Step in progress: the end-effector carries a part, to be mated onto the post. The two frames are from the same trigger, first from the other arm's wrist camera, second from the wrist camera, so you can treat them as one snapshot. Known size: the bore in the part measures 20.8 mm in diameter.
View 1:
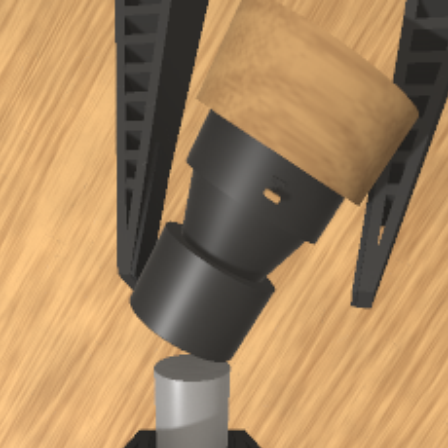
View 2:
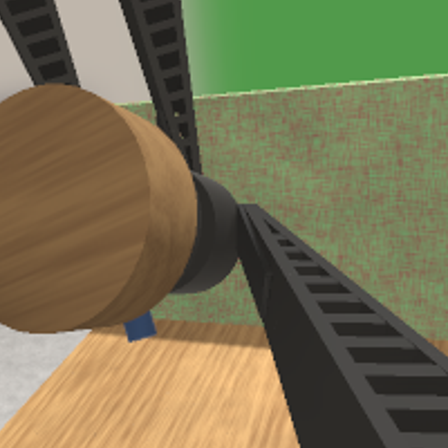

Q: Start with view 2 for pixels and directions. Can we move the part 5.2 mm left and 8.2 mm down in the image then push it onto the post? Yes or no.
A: No. That move goes the wrong way. Swing the part's tail end 28.5 deg right and 4.9 deg up in the image, pivoting on its leading end. Shift the part 5.2 mm left and 8.2 mm up in the image. Then guide it straight on.
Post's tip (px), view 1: [192, 367]
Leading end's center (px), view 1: [182, 327]
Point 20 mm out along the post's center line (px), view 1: [192, 287]
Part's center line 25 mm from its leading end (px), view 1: [231, 239]
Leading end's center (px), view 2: [186, 233]
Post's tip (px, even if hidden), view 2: [164, 209]
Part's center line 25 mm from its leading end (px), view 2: [143, 226]
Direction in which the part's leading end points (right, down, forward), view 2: [0.50, 0.06, 0.86]
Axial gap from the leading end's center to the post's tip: 7.5 mm
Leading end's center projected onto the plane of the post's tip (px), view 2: [183, 238]
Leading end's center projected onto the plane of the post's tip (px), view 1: [182, 354]
